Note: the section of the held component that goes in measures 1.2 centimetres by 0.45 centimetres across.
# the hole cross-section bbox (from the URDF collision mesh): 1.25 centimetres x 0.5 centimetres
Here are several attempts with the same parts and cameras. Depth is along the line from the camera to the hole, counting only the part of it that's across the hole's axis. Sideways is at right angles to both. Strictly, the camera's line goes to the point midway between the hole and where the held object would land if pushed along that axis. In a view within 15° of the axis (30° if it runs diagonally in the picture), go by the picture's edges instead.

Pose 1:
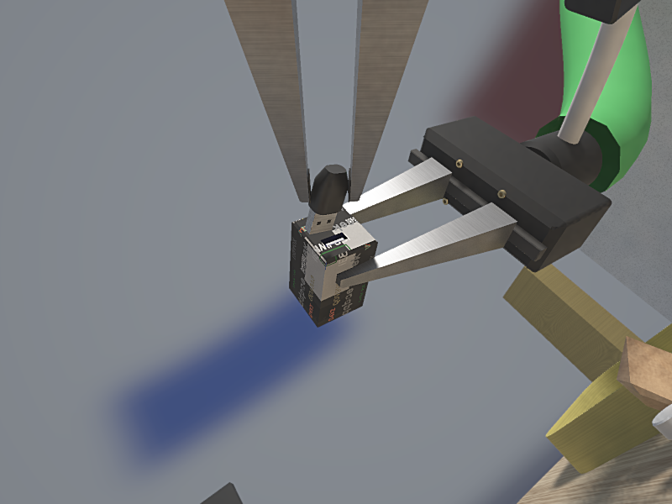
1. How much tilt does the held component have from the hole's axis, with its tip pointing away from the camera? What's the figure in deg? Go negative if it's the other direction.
-6

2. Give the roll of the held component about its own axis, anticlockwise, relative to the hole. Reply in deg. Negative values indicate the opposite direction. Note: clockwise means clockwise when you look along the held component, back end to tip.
-1

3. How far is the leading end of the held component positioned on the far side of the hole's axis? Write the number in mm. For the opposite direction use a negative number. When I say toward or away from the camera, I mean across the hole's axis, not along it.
-5.9

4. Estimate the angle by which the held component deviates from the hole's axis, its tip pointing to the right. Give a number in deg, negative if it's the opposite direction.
-8

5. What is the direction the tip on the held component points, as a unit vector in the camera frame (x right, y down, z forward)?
[-0.25, 0.74, 0.62]

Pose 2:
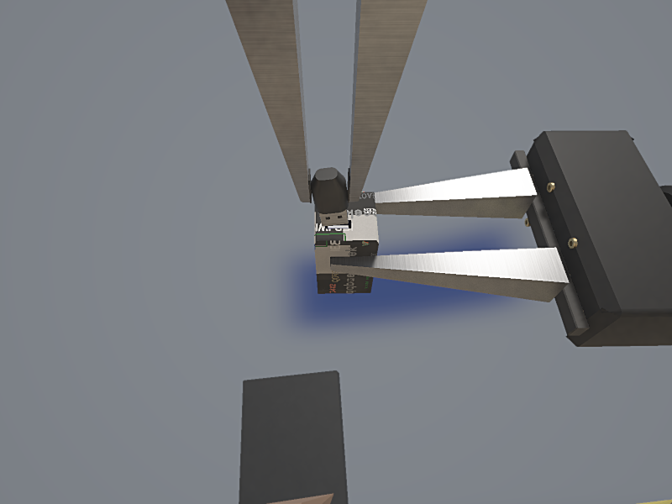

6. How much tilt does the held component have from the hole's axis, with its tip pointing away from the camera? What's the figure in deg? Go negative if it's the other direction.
0

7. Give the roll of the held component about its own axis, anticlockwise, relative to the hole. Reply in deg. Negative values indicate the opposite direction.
+2

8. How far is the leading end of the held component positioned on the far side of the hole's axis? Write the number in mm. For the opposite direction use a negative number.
-3.9

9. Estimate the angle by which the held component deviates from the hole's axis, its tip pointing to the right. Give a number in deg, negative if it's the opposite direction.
+6

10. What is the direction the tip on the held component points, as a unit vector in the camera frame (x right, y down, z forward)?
[0.11, 0.54, 0.84]

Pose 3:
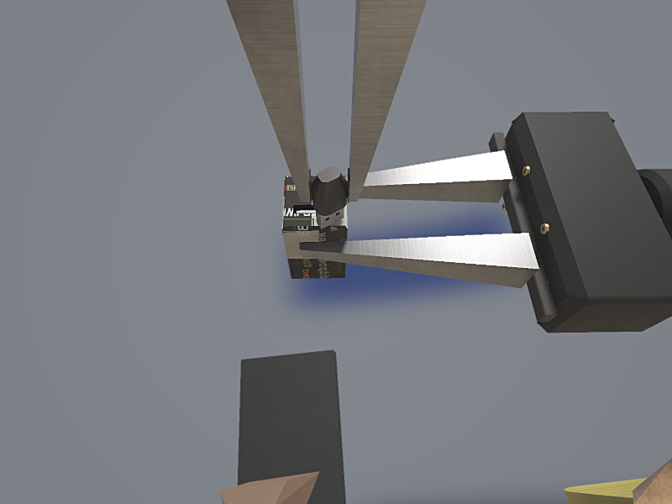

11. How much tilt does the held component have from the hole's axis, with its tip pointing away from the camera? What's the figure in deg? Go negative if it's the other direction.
-1

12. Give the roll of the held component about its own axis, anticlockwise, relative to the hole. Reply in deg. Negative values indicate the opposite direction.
+30

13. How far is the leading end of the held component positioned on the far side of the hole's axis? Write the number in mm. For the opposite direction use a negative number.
-7.6

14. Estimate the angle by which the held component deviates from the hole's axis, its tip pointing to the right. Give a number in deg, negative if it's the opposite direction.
+1

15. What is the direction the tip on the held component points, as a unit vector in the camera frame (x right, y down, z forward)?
[0.00, 0.51, 0.86]

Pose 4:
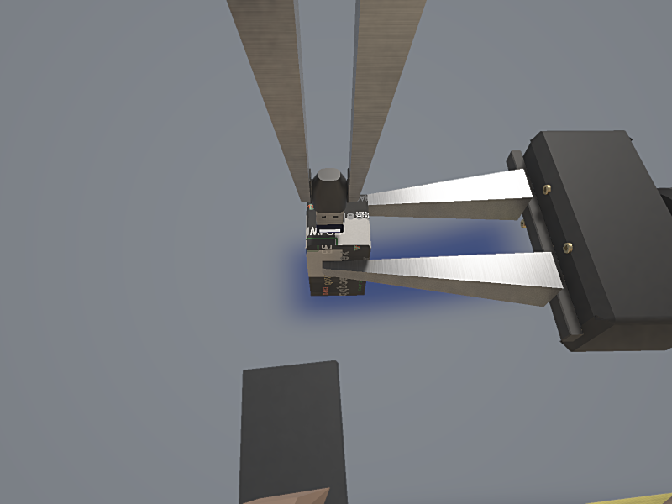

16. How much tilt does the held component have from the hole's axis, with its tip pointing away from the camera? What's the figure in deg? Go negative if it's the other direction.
0

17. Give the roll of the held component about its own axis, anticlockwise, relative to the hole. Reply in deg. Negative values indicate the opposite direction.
0

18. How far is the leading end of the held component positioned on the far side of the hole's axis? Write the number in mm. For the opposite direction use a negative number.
0.0

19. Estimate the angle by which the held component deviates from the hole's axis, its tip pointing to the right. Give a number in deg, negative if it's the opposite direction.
0

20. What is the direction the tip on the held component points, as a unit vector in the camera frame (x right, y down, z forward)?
[0.00, 0.52, 0.85]

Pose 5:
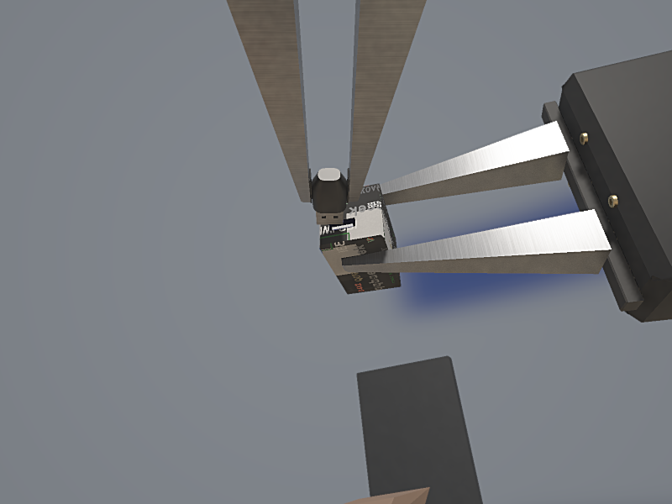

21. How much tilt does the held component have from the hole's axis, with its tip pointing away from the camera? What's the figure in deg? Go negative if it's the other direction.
+6

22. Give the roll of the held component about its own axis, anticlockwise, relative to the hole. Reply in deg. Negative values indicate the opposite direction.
0

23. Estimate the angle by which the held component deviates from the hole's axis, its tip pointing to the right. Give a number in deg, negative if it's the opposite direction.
-15

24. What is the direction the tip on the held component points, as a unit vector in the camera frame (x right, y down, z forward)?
[0.00, 0.52, 0.85]

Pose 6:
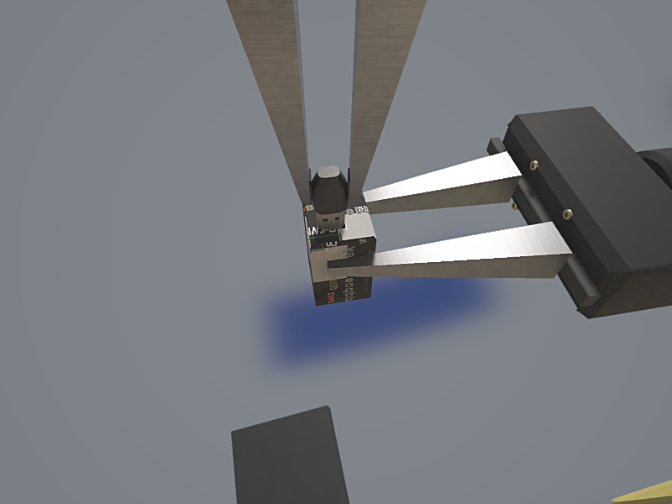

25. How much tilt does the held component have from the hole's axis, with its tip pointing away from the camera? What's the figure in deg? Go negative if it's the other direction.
0

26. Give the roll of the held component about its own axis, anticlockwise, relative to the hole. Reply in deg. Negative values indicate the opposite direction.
0

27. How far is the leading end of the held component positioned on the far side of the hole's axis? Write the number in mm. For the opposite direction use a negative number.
0.0

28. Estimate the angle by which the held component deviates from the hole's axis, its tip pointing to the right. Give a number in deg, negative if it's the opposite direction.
0

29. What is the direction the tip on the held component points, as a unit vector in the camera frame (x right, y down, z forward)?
[0.02, 0.61, 0.79]

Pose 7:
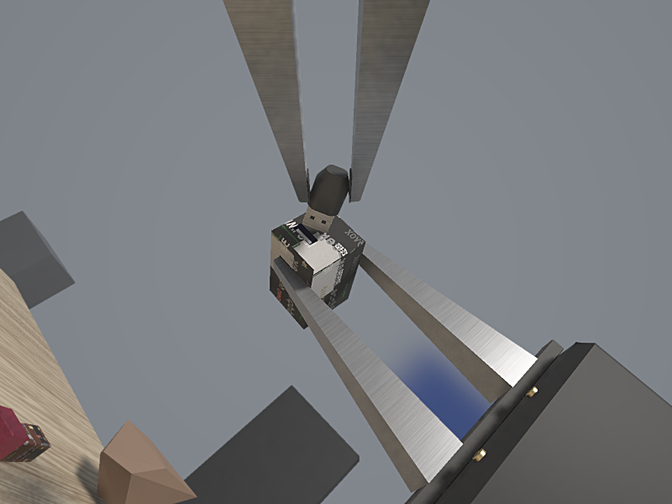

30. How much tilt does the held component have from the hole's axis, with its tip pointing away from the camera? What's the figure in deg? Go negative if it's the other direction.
-6

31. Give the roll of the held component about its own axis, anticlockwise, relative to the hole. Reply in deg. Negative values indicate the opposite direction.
+36

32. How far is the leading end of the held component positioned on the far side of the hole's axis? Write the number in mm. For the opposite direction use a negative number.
+2.4

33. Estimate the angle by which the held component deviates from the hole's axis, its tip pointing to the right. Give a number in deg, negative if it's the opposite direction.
-10

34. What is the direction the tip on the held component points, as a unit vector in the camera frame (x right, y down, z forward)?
[-0.31, 0.65, 0.69]

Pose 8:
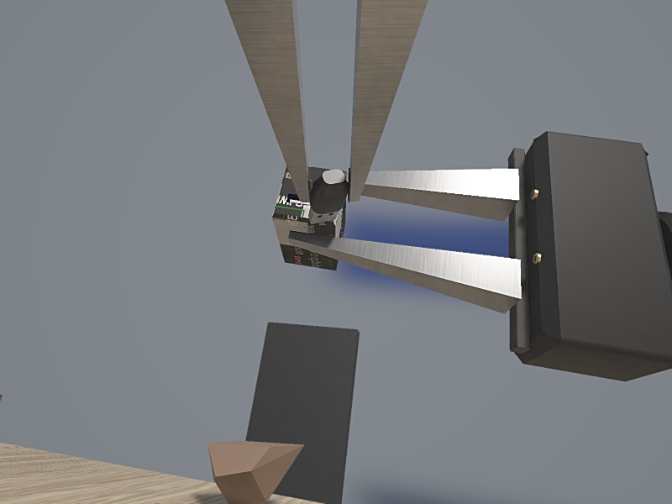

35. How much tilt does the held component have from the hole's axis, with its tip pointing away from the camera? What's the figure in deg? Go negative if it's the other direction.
+1

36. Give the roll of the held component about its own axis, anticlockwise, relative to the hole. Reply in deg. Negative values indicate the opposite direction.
+29

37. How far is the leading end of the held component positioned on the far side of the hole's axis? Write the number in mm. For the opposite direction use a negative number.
-12.2

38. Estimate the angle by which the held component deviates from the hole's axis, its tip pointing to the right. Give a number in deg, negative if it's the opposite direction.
-11

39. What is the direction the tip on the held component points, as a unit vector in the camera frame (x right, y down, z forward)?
[-0.18, 0.44, 0.88]
